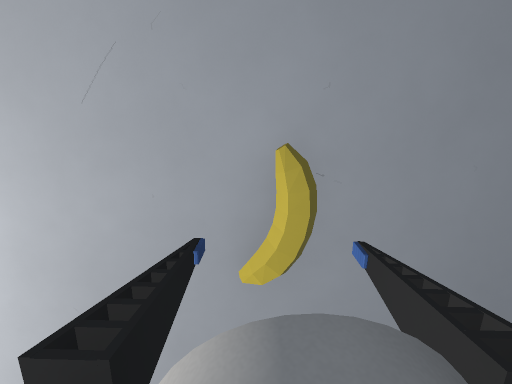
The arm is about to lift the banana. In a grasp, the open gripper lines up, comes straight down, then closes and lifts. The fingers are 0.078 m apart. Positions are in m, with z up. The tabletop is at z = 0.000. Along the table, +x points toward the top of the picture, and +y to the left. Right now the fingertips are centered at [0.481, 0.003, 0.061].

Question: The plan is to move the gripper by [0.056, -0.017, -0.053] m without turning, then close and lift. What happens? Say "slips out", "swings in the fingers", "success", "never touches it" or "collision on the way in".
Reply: never touches it

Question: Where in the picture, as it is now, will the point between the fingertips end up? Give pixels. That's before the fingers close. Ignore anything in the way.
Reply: [300, 135]

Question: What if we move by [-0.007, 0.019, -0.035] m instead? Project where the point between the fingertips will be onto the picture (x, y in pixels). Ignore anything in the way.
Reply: [246, 232]

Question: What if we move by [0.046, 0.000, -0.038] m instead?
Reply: [276, 151]

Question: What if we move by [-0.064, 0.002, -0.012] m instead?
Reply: [271, 330]

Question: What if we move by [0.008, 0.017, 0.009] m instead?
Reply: [245, 238]

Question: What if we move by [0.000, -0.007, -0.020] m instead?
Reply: [287, 231]

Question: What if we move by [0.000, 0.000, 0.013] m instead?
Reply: [280, 258]
